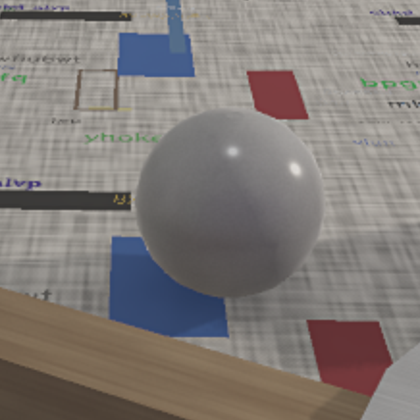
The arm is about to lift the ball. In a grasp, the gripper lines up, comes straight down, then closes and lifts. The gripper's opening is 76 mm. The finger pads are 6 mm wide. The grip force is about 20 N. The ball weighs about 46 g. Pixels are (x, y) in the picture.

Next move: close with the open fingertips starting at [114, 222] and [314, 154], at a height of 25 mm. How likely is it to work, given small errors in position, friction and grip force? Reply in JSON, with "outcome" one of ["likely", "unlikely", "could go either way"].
{"outcome": "could go either way"}
